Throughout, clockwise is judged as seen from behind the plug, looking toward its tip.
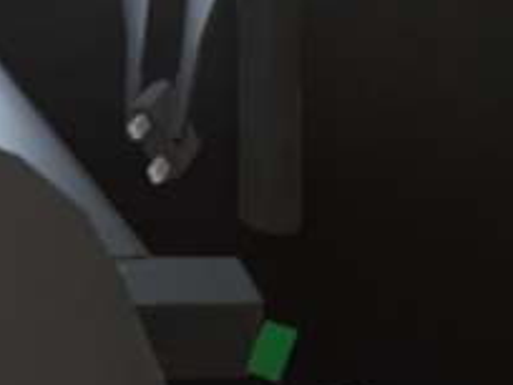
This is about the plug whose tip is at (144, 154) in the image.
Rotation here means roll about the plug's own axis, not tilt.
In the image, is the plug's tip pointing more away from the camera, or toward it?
Toward
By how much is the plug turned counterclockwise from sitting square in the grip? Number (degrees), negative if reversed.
-18
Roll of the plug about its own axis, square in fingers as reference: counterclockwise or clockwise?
Clockwise
